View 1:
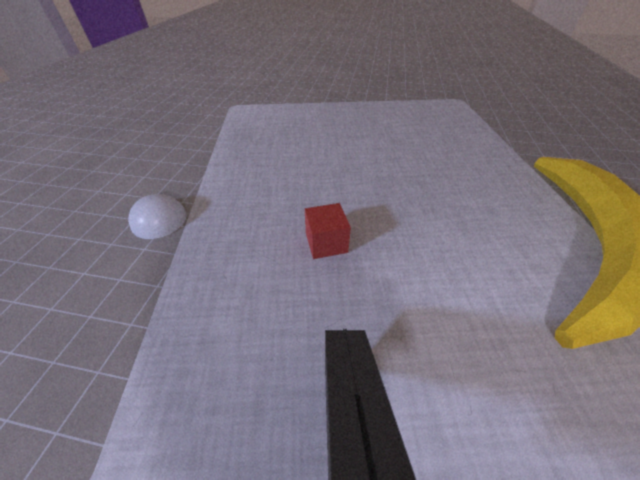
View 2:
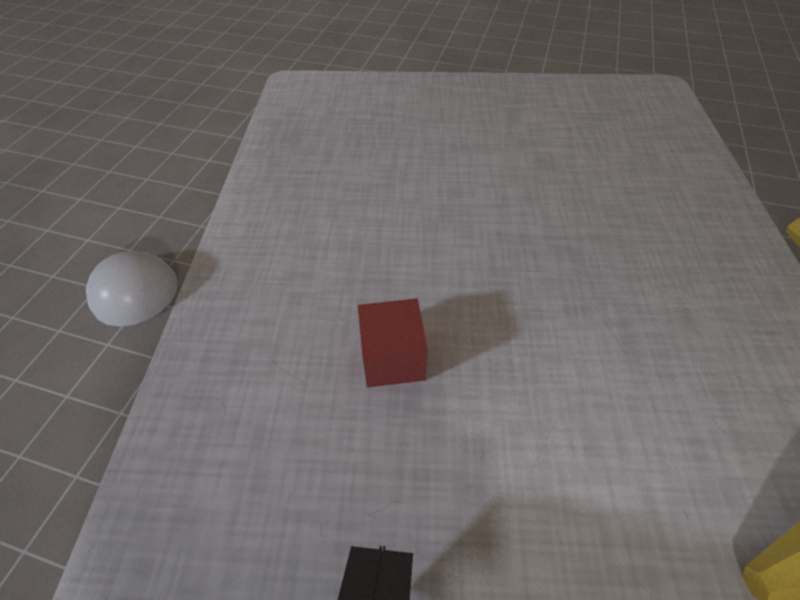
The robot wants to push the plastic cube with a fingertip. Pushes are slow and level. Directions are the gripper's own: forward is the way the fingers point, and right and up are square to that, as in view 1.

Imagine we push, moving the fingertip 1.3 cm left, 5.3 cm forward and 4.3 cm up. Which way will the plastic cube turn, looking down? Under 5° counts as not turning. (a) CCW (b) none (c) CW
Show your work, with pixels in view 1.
The push goes from (344, 353) to (315, 235).
In view 1, it goes mostly up.
The center of mass is at (326, 230). Projected to the push's height, it's at (326, 223).
The push's line passes left of the center of mass.
Pushing up, left of the center of mass, turns it clockwise.
Answer: c
